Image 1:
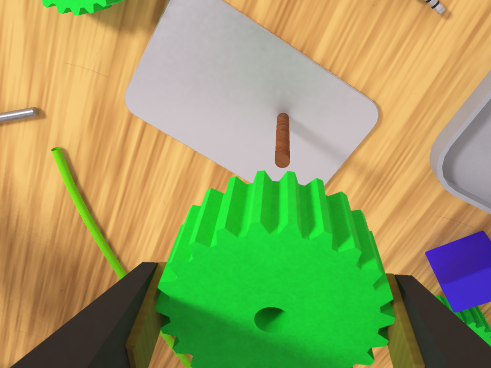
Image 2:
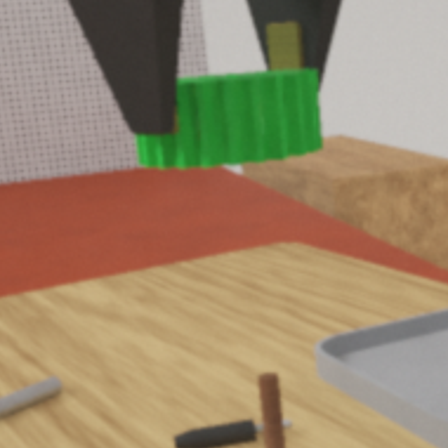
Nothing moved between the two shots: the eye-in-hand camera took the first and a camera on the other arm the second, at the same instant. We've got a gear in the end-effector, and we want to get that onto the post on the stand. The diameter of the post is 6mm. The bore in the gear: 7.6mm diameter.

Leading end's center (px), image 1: [274, 257]
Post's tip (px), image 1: [282, 161]
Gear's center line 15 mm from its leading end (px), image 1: [272, 299]
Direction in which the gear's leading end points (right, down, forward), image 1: [0.09, -0.48, 0.87]
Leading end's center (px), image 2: [231, 154]
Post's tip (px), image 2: [268, 375]
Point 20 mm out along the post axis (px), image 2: [261, 308]
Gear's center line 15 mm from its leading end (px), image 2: [226, 99]
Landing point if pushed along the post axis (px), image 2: [254, 376]
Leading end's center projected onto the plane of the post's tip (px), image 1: [277, 153]
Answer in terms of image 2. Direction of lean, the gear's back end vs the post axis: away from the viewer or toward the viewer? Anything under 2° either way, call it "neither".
neither
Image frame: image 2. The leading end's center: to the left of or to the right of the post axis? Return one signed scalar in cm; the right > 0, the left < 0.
-0.37
